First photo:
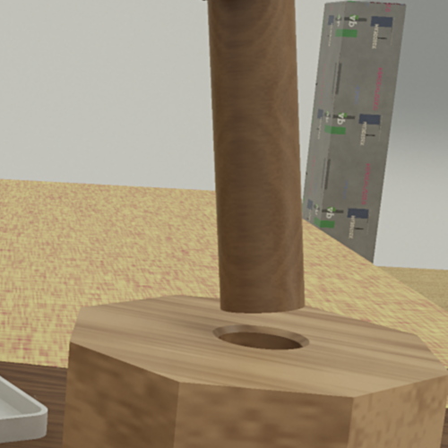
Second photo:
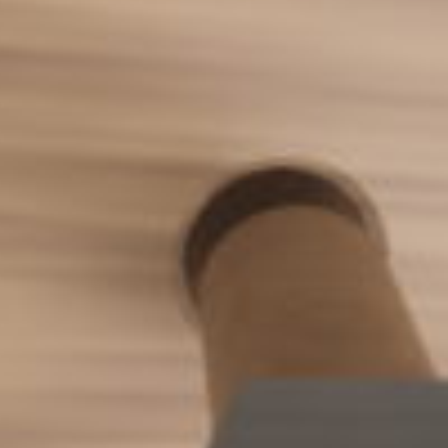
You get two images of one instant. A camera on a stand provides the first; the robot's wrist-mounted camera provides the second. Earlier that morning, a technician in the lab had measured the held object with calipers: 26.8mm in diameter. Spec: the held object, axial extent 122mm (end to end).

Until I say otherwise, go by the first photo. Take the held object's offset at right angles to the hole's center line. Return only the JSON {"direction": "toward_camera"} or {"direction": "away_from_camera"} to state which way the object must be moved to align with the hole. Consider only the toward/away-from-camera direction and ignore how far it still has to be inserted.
{"direction": "away_from_camera"}
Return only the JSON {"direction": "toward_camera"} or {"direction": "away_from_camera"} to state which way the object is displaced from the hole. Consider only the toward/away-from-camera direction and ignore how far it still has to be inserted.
{"direction": "toward_camera"}
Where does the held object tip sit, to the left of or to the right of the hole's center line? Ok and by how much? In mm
Left, 0.5 mm
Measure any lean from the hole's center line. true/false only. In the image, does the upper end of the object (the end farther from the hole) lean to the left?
true
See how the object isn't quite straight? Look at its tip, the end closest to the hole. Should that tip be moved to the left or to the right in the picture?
Left
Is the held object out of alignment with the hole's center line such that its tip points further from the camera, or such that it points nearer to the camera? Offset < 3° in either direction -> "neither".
Nearer
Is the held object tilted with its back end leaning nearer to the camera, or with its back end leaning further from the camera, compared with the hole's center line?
Further
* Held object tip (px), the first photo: (262, 307)
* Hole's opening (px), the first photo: (260, 336)
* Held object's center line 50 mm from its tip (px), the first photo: (256, 150)
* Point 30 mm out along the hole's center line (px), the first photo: (270, 246)
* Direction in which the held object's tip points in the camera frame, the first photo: [0.07, 0.99, 0.13]
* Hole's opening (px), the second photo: (281, 264)
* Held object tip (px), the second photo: (297, 302)
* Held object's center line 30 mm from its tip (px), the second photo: (317, 373)
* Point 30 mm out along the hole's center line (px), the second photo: (333, 336)
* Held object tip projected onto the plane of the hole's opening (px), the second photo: (281, 278)
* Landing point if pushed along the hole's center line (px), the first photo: (259, 338)
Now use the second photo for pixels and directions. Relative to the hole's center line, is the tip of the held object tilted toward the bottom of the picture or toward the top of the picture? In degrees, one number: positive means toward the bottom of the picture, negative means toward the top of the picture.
3
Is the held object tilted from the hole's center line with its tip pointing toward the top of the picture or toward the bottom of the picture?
Down
